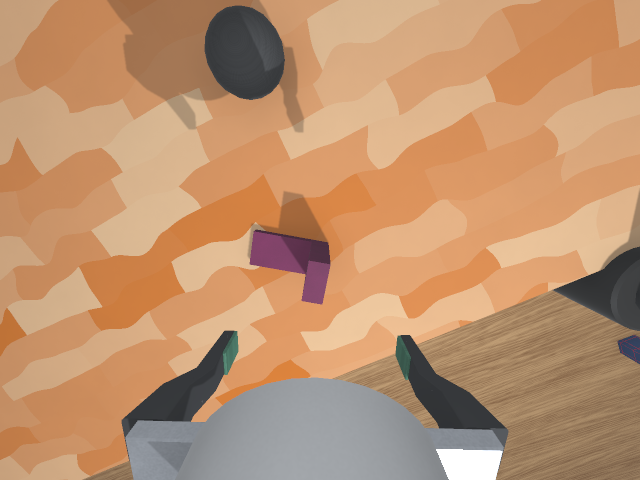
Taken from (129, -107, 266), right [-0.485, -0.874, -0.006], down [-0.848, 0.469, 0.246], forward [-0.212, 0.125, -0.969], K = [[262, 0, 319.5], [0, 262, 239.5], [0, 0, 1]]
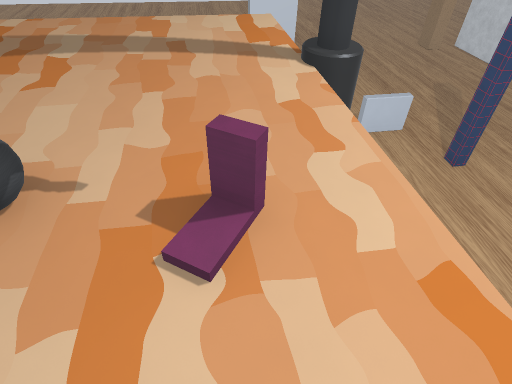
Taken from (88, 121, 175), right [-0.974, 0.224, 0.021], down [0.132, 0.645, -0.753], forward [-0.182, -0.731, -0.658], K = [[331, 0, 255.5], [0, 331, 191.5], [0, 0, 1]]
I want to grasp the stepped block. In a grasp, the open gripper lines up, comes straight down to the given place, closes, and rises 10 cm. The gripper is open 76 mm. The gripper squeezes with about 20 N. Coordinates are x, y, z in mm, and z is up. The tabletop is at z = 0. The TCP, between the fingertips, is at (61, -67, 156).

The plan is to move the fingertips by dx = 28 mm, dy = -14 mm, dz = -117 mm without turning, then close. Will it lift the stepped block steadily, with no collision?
No.
